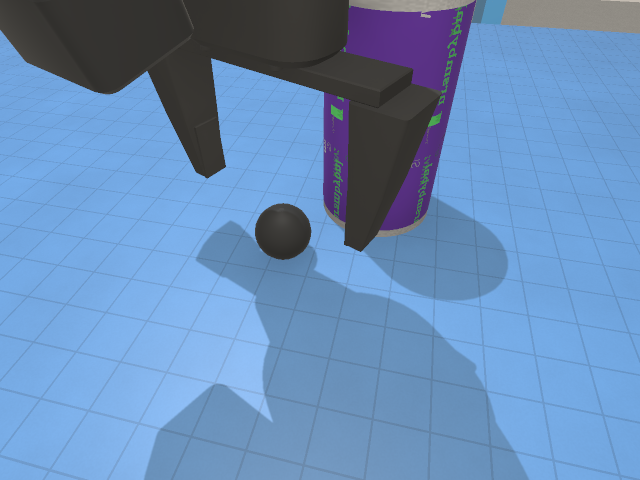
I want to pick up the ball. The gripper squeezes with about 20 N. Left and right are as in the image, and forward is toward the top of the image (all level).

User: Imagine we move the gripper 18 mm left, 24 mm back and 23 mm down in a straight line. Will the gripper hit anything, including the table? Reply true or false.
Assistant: false
